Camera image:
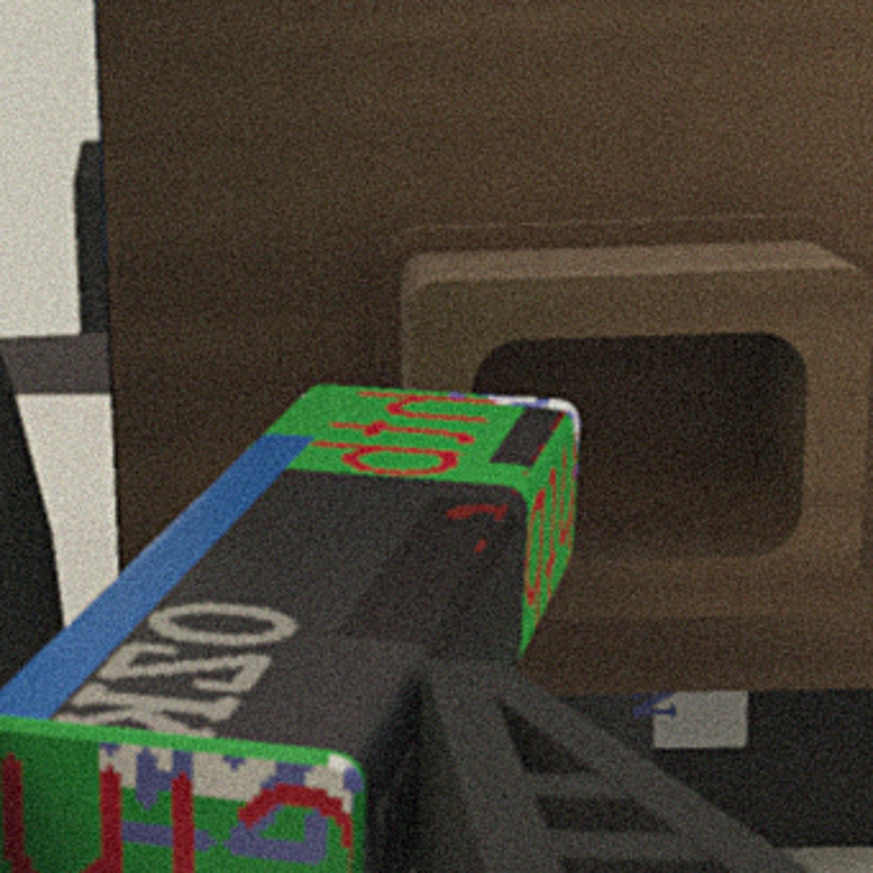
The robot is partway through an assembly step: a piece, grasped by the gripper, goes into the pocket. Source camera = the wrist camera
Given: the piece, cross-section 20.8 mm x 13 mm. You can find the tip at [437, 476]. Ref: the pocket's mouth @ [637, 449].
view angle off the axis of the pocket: 14°
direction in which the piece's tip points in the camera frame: [0.31, -0.36, 0.88]
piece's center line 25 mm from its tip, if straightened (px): [459, 555]
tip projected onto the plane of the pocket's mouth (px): [433, 460]
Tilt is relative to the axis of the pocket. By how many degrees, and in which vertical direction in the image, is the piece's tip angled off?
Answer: 4° up
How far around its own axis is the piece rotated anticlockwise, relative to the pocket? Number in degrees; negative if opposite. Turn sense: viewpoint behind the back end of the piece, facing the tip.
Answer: -2
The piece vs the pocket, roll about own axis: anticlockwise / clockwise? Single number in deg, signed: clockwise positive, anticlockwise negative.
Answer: 2
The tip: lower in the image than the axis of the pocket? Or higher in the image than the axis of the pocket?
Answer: lower
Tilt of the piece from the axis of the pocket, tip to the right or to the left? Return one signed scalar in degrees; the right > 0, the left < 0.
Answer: 14
